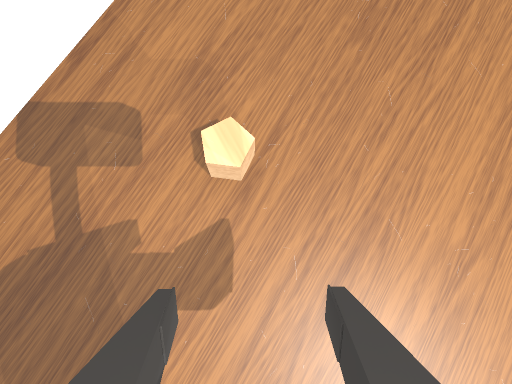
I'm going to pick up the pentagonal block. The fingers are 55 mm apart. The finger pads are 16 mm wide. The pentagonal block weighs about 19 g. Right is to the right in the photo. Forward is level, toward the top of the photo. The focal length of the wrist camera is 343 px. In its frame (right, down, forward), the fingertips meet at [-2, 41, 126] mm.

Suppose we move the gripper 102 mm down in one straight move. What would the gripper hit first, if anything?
Nothing
